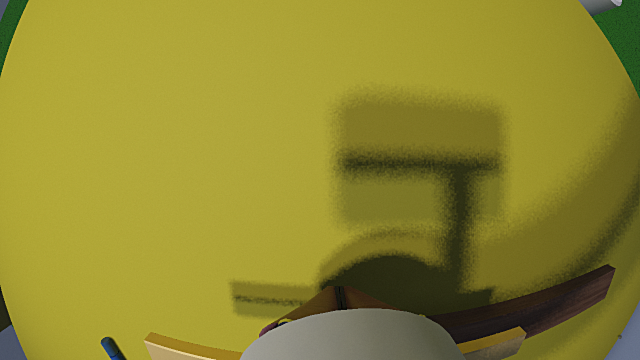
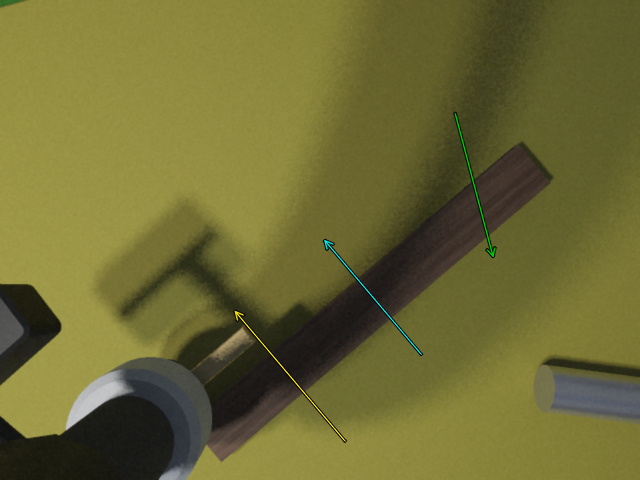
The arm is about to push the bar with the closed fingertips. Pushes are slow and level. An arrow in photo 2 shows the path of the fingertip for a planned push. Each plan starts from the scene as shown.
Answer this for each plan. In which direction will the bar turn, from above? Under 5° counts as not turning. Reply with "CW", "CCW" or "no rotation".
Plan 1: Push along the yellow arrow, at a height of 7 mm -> CW
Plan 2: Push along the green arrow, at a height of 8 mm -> CW
